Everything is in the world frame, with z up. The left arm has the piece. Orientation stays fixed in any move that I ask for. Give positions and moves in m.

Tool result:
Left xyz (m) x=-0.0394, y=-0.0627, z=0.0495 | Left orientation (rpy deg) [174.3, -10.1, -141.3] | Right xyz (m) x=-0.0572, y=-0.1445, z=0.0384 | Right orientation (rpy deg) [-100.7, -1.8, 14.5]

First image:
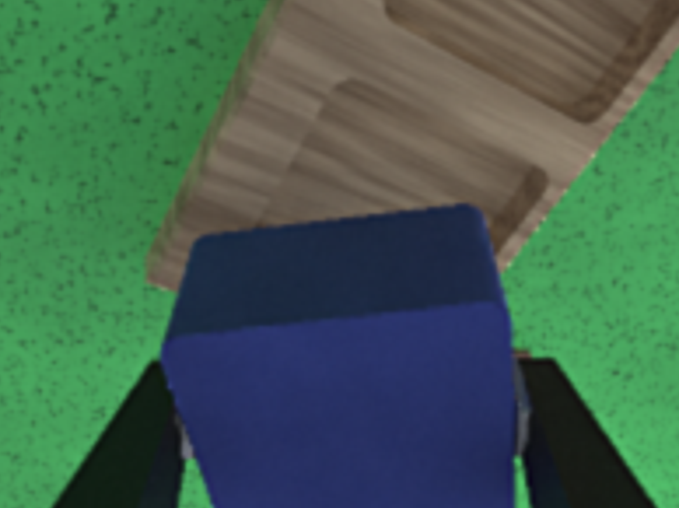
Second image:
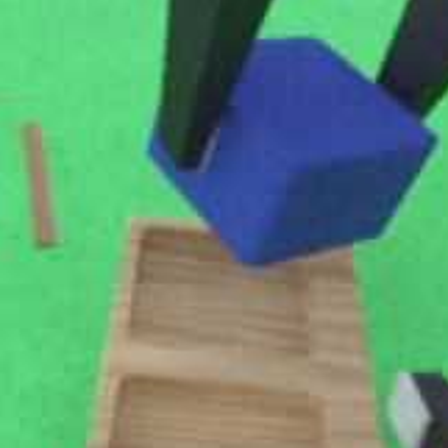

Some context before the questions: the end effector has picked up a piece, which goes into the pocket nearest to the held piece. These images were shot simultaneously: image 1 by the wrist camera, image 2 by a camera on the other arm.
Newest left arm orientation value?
[174.3, -10.1, -141.3]
